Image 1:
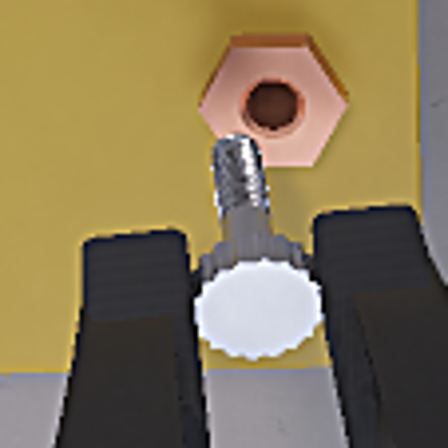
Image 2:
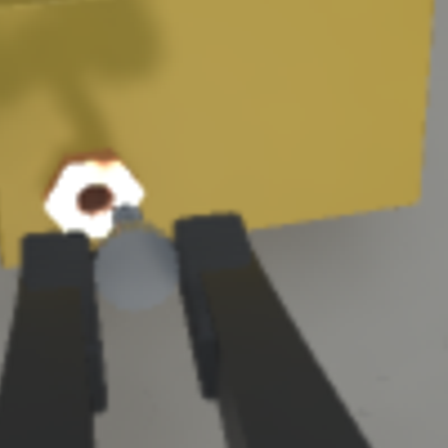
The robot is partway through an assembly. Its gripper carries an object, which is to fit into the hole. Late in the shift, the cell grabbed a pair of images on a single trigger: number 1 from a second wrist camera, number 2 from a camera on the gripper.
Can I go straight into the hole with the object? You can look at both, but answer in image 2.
No. Tilt the object's tail end 4 degrees right and 16 degrees away from the camera, pivoting on its leading end. Move the object 3 mm left. Then push it straight in.

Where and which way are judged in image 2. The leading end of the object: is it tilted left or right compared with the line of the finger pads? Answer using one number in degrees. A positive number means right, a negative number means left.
0
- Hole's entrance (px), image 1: (272, 107)
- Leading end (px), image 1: (235, 151)
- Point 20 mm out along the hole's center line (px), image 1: (260, 213)
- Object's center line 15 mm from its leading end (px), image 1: (253, 276)
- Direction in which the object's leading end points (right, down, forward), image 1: [-0.10, -0.62, 0.78]
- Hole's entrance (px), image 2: (94, 200)
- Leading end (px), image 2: (126, 216)
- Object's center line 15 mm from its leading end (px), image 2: (134, 258)
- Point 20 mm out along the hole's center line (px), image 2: (128, 291)
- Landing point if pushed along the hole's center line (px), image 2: (115, 189)
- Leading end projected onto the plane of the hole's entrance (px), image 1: (240, 120)
